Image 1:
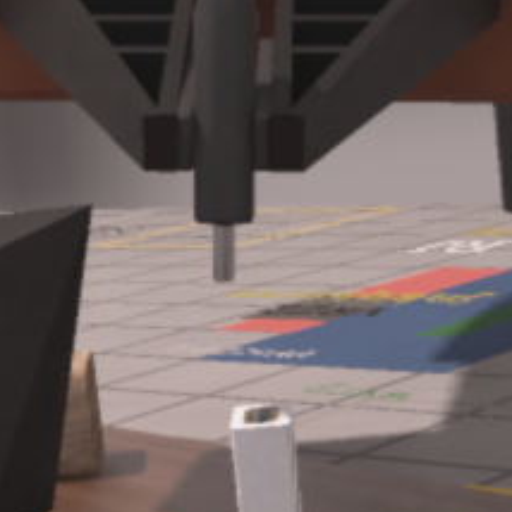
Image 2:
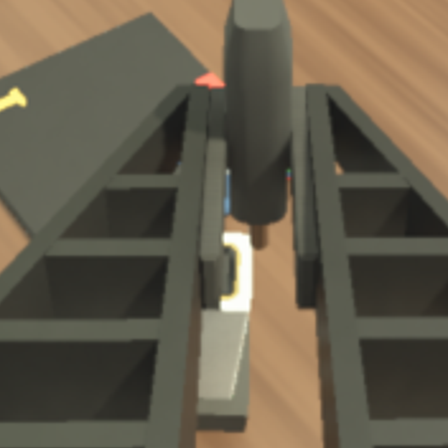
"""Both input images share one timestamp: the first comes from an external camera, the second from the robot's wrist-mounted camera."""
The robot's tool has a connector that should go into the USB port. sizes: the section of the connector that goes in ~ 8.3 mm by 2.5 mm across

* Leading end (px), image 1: (224, 278)
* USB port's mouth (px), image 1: (261, 415)
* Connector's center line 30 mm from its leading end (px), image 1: (225, 24)
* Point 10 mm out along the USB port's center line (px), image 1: (252, 332)
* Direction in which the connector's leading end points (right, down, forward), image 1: [0.00, 0.99, 0.15]
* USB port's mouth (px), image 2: (226, 270)
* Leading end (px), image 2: (258, 224)
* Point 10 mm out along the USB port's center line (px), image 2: (232, 231)
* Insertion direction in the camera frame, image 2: [-0.12, 0.61, 0.79]
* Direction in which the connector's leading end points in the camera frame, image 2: [-0.01, 0.61, 0.79]
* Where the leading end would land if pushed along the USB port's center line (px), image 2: (246, 290)
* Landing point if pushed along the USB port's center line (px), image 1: (238, 412)

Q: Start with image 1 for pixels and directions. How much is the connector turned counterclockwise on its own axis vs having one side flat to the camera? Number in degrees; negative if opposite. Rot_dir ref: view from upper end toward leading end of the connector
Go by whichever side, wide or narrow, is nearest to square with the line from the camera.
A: -2

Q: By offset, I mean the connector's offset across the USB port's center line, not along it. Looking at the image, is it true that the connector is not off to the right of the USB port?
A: Yes

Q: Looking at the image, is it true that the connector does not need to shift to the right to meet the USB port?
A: No

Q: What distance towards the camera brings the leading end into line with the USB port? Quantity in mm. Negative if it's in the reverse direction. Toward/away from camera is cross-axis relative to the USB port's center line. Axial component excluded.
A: 3.2
